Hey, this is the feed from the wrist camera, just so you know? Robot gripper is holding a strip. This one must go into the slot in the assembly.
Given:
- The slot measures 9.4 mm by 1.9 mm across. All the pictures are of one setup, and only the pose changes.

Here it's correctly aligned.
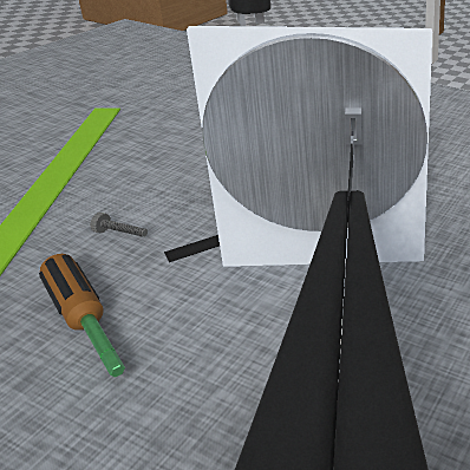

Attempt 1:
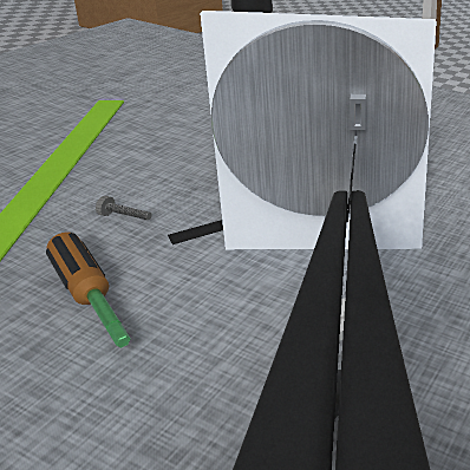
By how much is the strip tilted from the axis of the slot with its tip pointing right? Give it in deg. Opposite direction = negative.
0.9

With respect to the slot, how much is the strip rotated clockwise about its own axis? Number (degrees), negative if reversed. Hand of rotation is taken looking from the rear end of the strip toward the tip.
6.3

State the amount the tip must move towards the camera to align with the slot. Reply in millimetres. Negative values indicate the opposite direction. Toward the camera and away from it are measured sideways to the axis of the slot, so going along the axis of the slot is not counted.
2

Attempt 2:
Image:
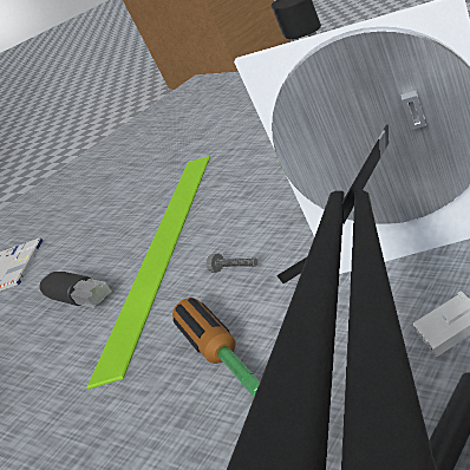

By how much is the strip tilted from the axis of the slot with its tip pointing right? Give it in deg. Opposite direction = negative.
19.0

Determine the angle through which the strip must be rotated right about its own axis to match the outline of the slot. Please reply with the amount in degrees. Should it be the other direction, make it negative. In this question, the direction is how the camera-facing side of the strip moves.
-17.3

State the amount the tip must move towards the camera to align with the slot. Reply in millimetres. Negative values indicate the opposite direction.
2

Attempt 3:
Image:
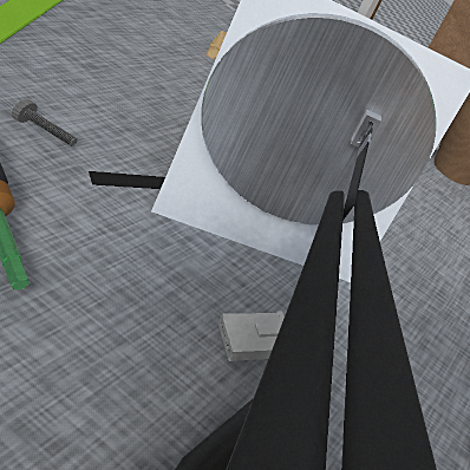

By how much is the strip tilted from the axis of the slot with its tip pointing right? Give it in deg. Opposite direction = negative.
7.7

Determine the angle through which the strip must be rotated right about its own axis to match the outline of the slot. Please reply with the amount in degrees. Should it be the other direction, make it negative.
-3.4

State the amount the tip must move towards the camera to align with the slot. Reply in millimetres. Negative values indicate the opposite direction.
0

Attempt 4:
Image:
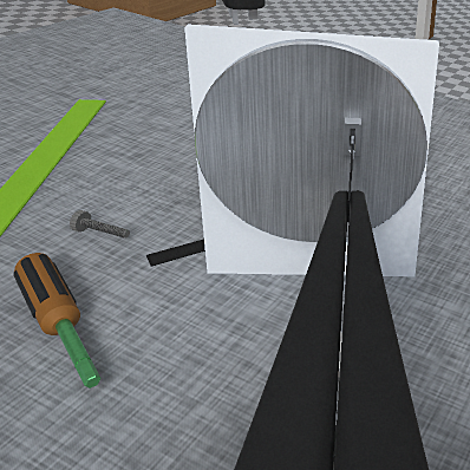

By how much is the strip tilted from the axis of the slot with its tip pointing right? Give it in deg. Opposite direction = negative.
0.0

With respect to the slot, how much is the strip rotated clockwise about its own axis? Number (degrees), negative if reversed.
-0.8

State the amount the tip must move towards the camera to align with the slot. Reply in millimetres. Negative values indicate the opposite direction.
0

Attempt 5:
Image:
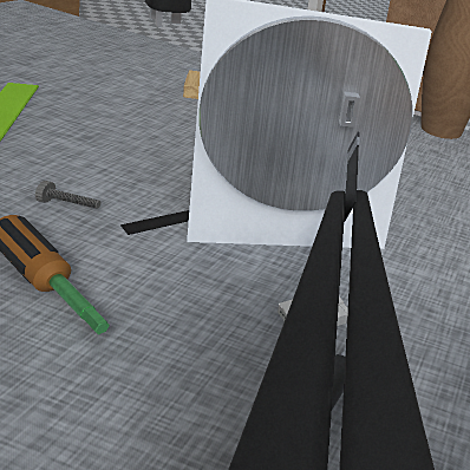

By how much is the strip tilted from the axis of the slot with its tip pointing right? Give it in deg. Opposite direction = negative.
10.2

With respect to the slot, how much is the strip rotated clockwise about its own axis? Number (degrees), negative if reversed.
15.5

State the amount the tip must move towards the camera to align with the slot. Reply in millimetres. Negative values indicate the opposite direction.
-1

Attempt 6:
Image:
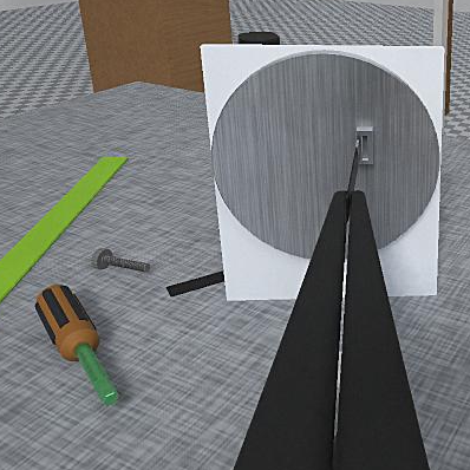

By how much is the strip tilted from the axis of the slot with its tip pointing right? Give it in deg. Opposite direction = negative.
2.4

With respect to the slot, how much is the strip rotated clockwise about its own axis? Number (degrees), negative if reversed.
-0.7

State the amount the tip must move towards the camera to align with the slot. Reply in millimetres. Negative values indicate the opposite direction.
-2
